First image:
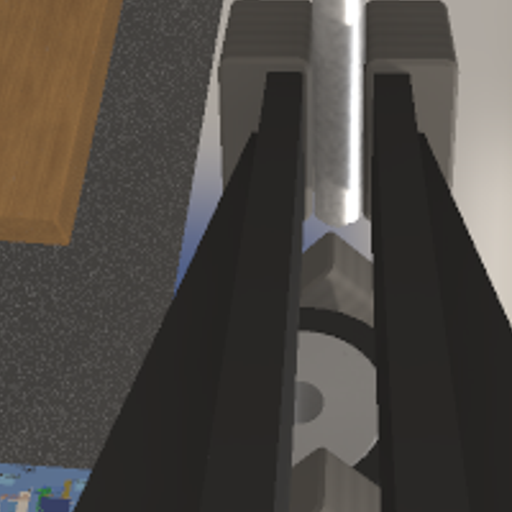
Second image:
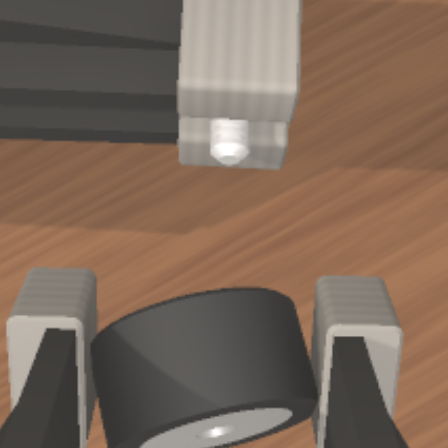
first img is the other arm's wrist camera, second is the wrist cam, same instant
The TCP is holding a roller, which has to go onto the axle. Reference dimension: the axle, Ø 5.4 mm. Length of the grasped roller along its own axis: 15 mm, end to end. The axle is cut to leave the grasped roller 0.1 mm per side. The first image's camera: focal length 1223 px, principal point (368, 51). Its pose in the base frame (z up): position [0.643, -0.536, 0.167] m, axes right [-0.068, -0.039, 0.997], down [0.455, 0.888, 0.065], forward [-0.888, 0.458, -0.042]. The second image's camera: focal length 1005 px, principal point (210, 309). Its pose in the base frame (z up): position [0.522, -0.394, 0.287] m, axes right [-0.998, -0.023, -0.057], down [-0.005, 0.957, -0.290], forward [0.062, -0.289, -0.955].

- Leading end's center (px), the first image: (300, 402)
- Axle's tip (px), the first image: (337, 219)
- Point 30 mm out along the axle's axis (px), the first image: (335, 418)
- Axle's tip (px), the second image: (229, 160)
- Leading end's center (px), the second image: (190, 325)
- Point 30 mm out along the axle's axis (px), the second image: (225, 368)
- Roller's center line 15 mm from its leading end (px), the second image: (216, 431)
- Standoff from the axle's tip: 23.0 mm
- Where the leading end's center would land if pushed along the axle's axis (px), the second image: (195, 172)
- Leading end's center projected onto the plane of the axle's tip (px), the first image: (298, 244)
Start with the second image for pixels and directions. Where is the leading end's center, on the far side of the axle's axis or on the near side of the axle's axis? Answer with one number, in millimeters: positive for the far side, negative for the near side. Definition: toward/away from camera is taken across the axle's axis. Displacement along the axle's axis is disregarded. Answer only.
4.2
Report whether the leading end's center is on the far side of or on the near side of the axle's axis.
Far side
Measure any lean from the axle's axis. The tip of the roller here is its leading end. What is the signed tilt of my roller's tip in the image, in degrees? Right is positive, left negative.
-15°
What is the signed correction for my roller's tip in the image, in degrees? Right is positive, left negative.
15°
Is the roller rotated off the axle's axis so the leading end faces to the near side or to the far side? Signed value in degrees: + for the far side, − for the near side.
0
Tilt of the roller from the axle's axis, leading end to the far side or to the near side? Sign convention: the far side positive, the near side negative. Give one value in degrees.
0
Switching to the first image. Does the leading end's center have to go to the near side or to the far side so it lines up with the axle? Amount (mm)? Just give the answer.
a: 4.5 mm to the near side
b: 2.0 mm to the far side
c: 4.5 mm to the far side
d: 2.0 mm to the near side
c
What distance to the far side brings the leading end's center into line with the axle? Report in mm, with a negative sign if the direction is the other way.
4.5
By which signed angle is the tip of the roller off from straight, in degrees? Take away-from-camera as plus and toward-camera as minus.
-15°
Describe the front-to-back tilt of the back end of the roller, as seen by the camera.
Leaning away from the camera
